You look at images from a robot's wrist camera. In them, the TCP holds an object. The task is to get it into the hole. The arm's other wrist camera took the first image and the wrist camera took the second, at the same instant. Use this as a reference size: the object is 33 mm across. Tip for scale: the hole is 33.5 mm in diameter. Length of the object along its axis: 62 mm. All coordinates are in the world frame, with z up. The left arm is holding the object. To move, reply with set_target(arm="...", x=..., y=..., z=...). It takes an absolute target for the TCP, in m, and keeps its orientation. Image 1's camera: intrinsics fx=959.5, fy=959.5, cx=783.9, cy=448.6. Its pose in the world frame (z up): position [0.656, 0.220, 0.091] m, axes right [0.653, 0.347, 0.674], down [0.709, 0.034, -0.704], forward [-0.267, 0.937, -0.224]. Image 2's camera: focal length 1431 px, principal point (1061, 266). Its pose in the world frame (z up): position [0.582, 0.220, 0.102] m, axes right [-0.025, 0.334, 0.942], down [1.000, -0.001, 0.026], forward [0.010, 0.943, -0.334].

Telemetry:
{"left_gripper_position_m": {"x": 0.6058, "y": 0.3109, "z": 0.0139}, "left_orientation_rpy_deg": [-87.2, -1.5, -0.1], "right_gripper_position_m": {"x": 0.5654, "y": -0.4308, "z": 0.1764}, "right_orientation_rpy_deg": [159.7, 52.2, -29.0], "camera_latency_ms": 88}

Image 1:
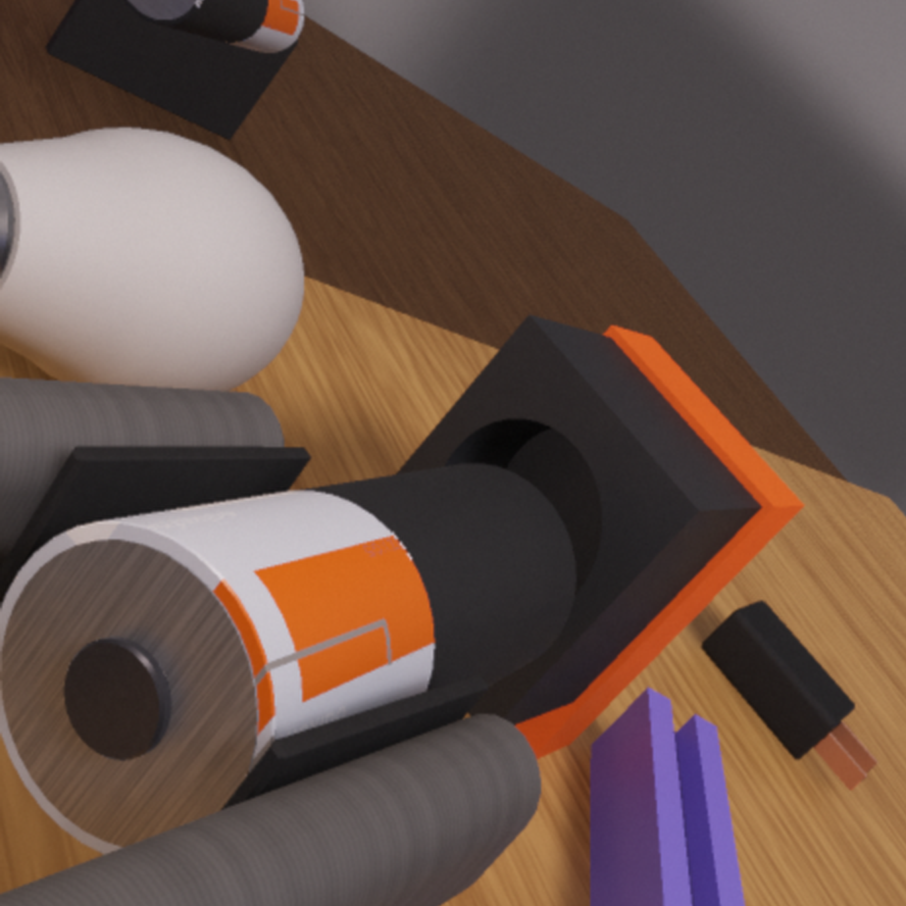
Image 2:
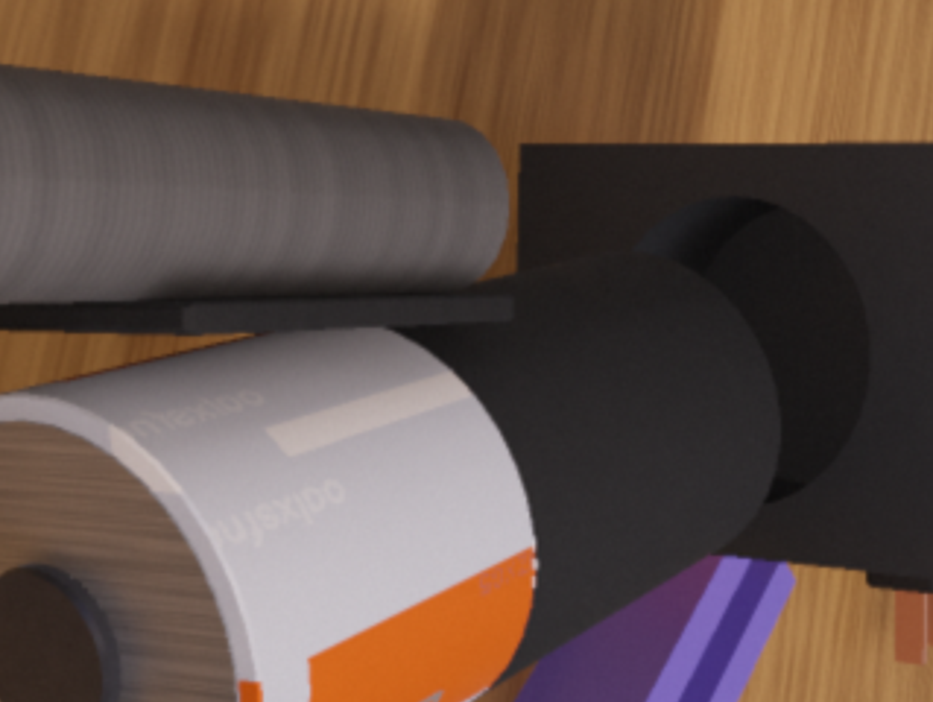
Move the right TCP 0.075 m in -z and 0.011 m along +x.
set_target(arm="right", x=0.5764, y=-0.4308, z=0.1014)
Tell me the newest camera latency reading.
88 ms
